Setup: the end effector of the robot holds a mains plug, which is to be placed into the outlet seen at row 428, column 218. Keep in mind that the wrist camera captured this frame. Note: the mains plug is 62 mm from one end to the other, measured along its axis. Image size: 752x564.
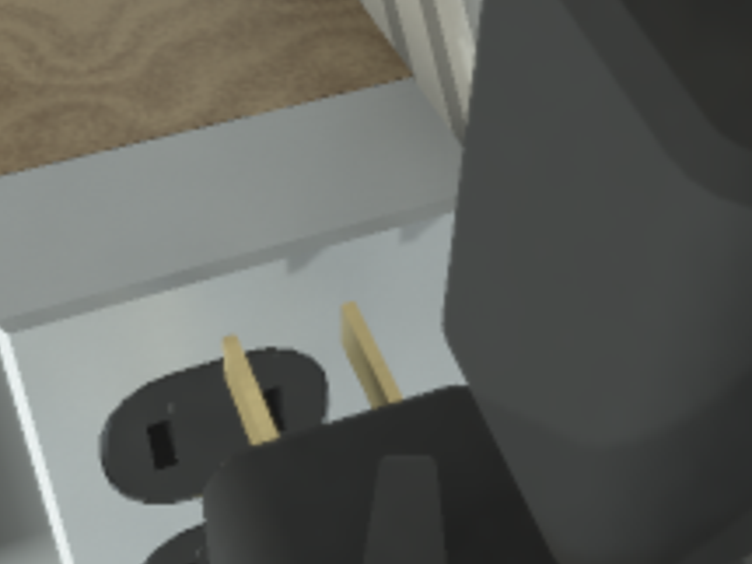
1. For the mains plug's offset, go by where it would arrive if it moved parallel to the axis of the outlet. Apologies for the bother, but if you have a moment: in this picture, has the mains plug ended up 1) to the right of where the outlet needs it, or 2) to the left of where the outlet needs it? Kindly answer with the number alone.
1
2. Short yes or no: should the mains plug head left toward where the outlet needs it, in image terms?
Yes
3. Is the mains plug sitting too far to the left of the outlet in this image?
No
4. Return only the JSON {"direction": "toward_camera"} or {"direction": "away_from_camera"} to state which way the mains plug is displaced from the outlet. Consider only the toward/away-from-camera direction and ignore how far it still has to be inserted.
{"direction": "toward_camera"}
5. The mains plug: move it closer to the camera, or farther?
Farther
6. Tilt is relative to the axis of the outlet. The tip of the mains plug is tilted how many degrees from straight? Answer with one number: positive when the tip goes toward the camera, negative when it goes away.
+5°
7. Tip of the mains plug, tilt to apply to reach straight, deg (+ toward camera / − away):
-5°
